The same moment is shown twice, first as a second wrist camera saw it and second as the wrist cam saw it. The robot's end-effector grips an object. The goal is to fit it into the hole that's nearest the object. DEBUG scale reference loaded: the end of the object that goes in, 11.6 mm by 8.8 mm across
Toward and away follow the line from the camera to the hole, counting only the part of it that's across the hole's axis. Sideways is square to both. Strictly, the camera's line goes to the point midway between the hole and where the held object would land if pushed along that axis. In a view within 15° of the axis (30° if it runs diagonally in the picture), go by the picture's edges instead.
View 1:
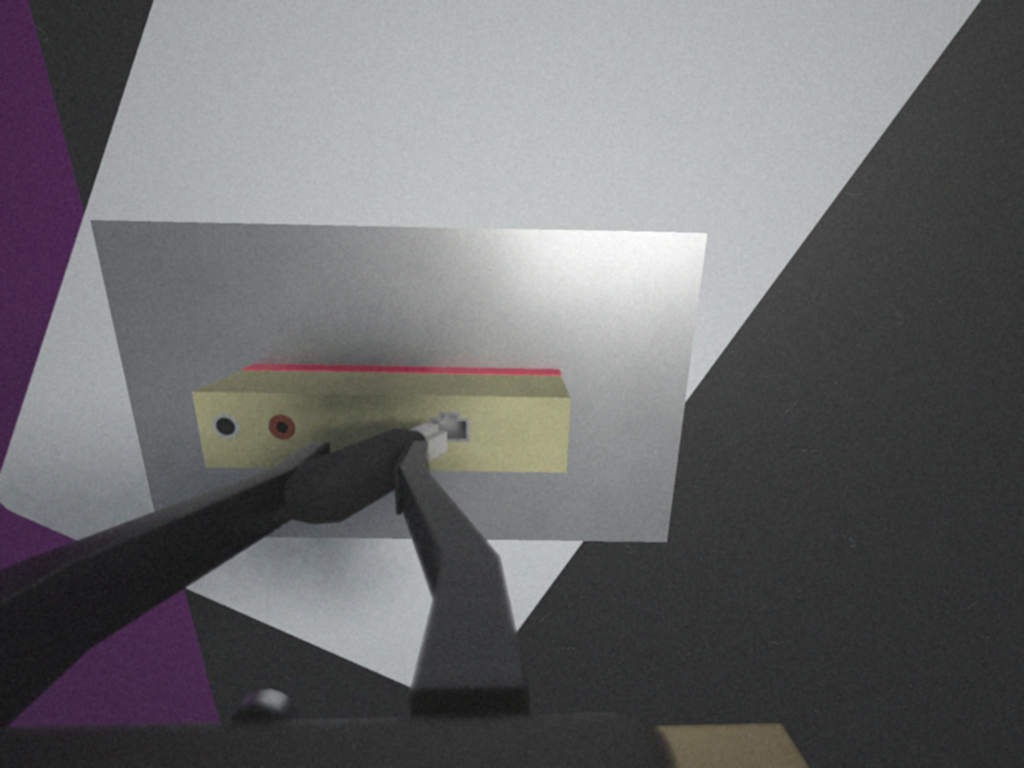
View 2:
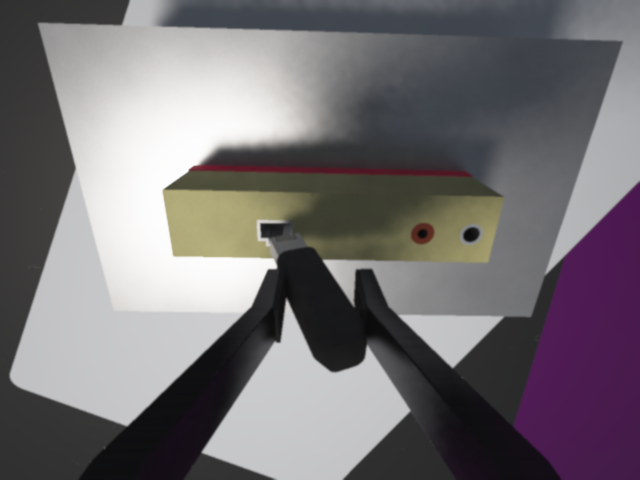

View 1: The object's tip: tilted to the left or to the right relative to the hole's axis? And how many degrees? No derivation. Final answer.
right, 22.0 degrees
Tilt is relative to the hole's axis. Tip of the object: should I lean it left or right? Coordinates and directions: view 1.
Left.
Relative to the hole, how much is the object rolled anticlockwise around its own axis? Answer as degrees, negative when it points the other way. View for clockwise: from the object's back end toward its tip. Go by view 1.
1.5
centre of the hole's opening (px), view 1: (449, 429)
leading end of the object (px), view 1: (432, 439)
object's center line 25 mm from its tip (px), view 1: (388, 460)
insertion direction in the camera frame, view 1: [-0.01, -0.27, 0.96]
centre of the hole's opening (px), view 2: (274, 230)
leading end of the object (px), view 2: (284, 242)
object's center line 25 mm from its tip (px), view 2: (306, 281)
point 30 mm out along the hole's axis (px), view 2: (265, 266)
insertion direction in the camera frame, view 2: [-0.01, -0.41, 0.91]
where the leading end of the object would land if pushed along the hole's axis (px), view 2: (286, 232)
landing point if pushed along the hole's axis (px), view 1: (436, 428)
